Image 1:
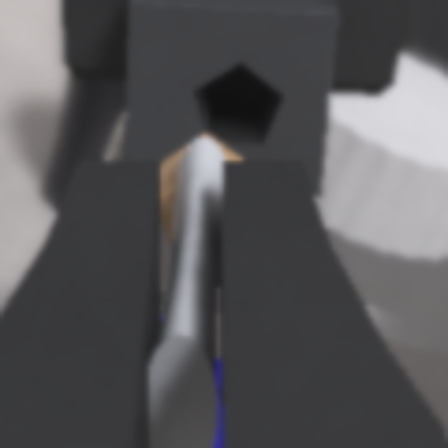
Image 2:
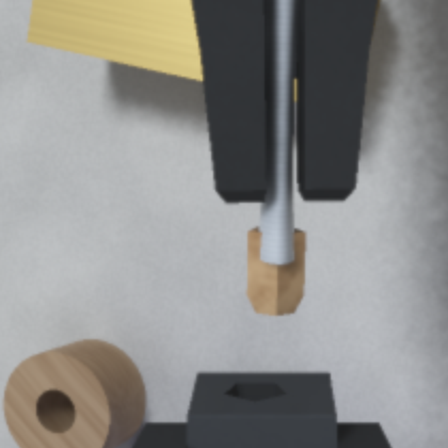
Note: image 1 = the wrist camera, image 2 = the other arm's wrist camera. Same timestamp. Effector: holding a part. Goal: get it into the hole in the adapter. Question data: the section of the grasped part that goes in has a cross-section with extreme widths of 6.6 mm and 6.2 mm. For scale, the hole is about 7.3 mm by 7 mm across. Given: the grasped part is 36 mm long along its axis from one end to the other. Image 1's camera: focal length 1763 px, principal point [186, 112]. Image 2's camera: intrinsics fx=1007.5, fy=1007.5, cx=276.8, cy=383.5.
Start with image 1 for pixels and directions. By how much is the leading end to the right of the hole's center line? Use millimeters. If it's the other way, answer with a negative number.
-2.3

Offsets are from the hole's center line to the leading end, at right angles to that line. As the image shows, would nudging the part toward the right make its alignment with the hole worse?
No

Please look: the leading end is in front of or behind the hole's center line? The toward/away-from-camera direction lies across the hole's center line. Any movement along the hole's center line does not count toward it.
Behind

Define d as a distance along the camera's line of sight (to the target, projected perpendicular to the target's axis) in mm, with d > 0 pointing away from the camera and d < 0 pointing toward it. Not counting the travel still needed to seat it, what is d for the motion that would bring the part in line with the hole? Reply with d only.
-1.5

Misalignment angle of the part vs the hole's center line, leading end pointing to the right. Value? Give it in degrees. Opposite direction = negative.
1

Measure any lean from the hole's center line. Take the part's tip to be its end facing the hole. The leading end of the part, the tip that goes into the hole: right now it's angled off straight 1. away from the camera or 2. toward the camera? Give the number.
2
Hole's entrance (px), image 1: [237, 107]
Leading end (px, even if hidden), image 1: [207, 165]
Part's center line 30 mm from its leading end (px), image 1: [186, 361]
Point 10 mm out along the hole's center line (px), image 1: [237, 152]
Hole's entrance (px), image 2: [255, 390]
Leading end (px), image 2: [274, 311]
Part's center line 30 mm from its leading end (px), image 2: [281, 38]
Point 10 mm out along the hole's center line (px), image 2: [254, 308]
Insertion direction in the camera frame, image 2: [0.00, 0.95, 0.32]
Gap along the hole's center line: 9.2 mm
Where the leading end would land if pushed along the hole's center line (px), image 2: [274, 386]
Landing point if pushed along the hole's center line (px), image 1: [208, 123]
